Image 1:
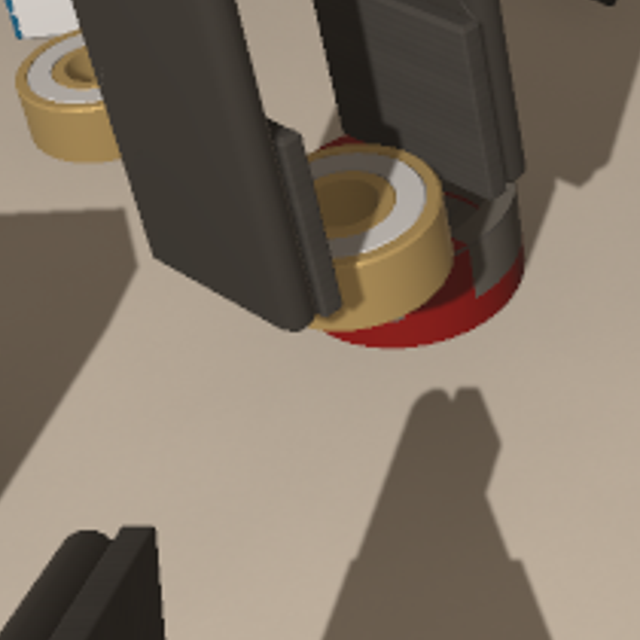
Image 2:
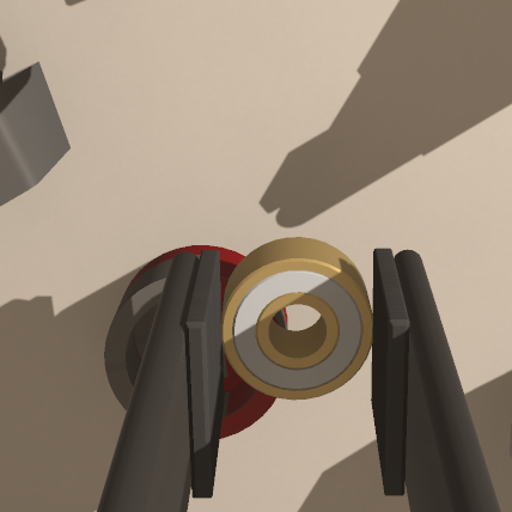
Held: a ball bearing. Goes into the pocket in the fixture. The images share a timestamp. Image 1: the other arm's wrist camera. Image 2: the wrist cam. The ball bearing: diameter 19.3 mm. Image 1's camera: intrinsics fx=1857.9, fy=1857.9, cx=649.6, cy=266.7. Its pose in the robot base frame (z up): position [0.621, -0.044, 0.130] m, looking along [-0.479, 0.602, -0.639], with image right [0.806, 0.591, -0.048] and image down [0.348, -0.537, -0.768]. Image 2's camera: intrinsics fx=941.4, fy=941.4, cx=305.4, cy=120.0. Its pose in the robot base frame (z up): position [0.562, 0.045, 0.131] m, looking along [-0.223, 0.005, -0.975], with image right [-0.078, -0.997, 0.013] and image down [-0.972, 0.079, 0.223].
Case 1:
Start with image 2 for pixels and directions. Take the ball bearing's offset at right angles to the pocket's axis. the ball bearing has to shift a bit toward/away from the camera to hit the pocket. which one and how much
away, 11.4 mm
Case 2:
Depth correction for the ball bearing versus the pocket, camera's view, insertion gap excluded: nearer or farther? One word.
farther
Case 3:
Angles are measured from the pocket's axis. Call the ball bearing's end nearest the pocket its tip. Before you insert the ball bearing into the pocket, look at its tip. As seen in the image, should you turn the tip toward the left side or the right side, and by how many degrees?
The right side, 1.6 degrees
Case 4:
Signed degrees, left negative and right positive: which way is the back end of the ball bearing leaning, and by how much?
+1.6°
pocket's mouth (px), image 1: [396, 191]
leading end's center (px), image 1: [355, 264]
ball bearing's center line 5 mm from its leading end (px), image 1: [346, 225]
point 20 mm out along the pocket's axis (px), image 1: [369, 31]
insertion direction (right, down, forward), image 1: [0.05, 0.77, 0.64]
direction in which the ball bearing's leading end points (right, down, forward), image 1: [0.07, 0.76, 0.65]
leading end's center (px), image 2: [295, 305]
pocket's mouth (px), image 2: [195, 359]
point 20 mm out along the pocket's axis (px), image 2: [178, 439]
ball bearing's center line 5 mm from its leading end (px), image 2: [297, 321]
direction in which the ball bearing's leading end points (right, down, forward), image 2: [-0.04, -0.23, 0.97]
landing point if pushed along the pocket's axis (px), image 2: [295, 293]
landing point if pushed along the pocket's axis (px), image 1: [361, 295]
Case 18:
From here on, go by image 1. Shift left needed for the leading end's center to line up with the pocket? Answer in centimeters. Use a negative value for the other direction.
-0.54
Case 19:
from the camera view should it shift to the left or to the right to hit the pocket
to the right
